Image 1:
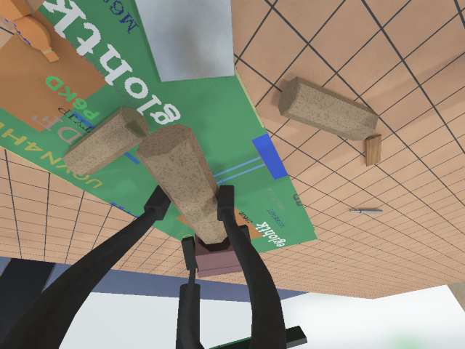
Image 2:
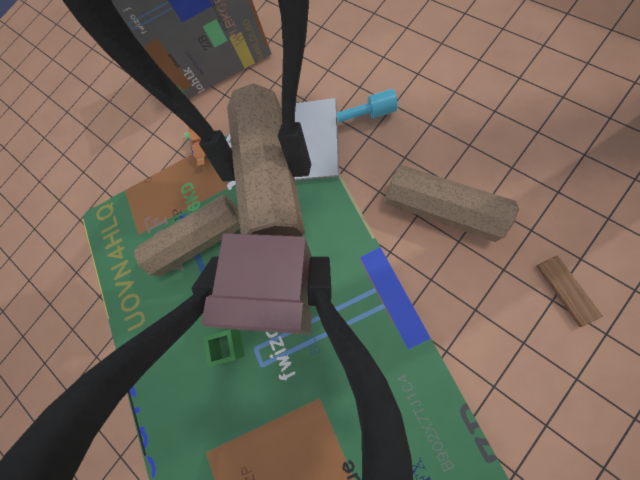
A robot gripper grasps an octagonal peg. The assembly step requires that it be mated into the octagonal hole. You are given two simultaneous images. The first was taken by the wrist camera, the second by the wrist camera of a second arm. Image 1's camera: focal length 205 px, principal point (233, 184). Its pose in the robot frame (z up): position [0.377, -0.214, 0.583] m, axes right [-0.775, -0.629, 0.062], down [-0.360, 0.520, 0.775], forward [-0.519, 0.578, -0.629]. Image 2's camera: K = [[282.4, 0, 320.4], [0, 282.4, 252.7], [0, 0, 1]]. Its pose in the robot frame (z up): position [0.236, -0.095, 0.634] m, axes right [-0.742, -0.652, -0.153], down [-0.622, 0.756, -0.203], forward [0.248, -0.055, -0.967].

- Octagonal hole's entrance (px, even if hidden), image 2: (273, 247)
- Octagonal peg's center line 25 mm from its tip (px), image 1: (204, 208)
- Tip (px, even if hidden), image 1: (215, 227)
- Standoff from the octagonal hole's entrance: 5 mm
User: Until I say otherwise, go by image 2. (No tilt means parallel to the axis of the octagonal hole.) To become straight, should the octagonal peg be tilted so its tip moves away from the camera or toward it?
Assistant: It should be tilted so its tip moves away from the camera.
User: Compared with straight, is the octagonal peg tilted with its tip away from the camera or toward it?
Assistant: It's tilted with its tip toward the camera.
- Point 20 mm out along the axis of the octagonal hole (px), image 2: (277, 209)
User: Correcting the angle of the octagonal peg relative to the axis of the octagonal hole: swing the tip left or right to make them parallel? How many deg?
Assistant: 14° left
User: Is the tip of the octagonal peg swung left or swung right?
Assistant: It's swung right.
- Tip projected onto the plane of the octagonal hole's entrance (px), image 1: (215, 231)
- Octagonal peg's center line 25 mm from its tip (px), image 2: (267, 194)
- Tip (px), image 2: (274, 238)
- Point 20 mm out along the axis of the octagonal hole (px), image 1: (215, 218)
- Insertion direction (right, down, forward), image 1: [-0.01, 0.70, 0.71]
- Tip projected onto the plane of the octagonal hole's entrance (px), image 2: (273, 248)
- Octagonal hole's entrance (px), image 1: (216, 233)
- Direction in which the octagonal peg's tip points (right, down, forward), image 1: [0.25, 0.67, 0.70]
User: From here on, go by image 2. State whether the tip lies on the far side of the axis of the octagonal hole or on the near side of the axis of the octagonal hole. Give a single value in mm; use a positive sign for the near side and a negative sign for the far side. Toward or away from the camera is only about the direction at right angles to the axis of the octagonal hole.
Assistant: -2
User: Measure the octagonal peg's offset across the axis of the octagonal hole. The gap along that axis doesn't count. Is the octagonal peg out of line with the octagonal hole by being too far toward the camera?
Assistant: No
